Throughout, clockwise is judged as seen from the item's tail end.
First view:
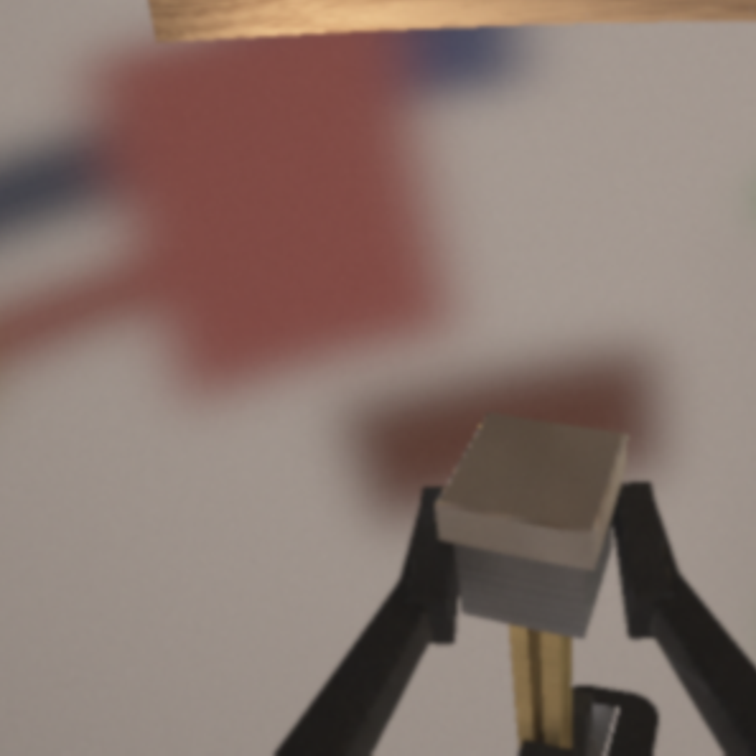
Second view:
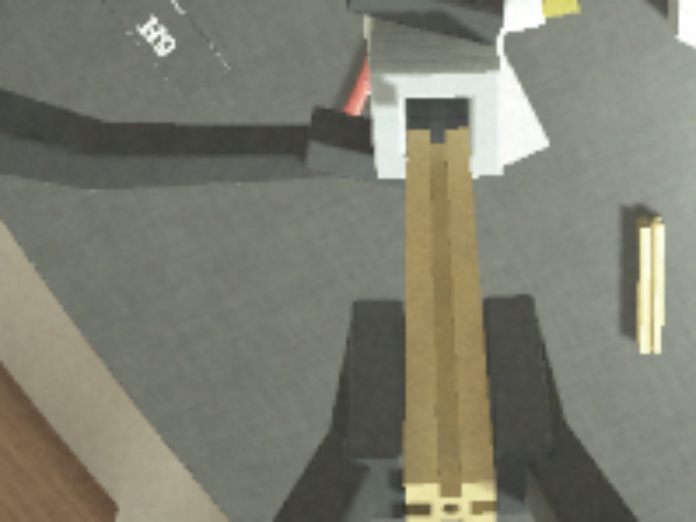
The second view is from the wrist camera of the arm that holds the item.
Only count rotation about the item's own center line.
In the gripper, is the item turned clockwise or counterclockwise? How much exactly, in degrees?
0°
